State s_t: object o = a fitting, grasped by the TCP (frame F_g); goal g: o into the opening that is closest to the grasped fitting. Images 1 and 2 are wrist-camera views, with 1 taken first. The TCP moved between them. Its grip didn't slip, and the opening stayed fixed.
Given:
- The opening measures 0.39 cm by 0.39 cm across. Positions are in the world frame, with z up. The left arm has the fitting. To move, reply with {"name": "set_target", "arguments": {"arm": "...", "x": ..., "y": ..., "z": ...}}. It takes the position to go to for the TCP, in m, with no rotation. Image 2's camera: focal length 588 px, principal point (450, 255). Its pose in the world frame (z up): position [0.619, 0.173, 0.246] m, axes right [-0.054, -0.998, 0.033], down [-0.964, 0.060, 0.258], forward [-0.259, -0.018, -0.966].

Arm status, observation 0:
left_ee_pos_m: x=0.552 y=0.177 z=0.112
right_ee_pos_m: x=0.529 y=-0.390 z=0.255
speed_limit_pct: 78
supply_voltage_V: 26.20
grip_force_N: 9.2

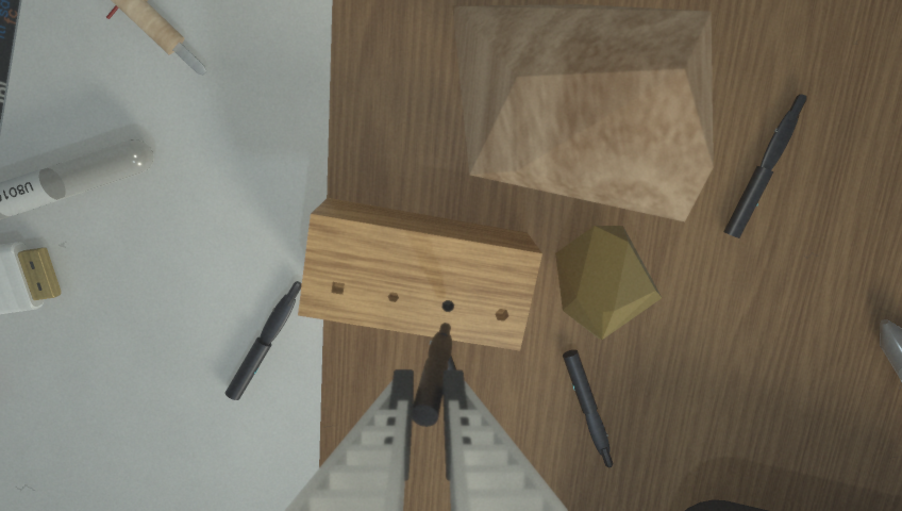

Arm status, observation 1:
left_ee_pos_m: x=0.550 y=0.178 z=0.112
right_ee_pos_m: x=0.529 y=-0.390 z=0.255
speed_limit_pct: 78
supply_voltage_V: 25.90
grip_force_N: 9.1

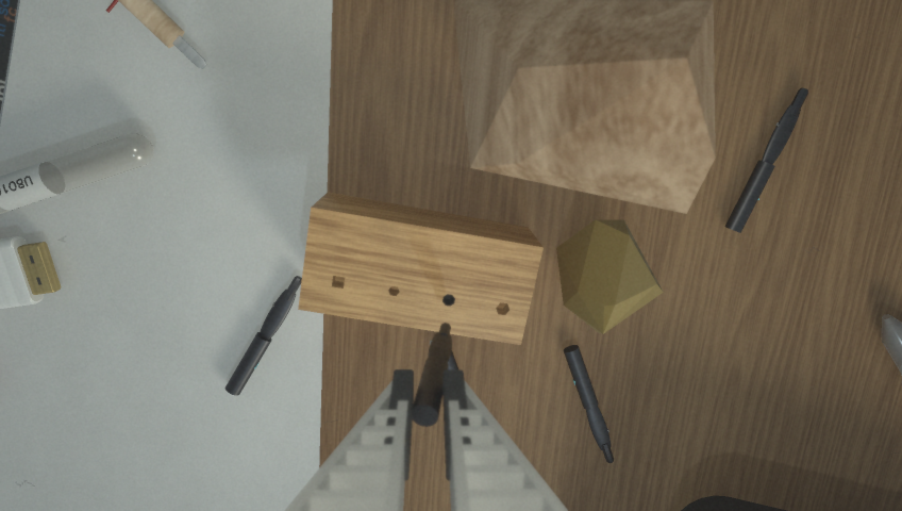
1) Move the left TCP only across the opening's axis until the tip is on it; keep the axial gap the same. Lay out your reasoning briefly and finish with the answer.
Now at x=0.550 y=0.178 z=0.112
Move by x=0.005 y=-0.002 z=0.000
x: 0.550 + 0.005 = 0.555
y: 0.178 - 0.002 = 0.176
z: 0.112 + 0.000 = 0.112
=> {"name": "set_target", "arguments": {"arm": "left", "x": 0.555, "y": 0.176, "z": 0.112}}
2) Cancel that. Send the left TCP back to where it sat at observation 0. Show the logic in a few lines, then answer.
Now at x=0.550 y=0.178 z=0.112
Move by x=0.002 y=-0.001 z=0.000
x: 0.550 + 0.002 = 0.552
y: 0.178 - 0.001 = 0.177
z: 0.112 + 0.000 = 0.112
=> {"name": "set_target", "arguments": {"arm": "left", "x": 0.552, "y": 0.177, "z": 0.112}}
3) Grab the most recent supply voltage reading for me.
25.90 V
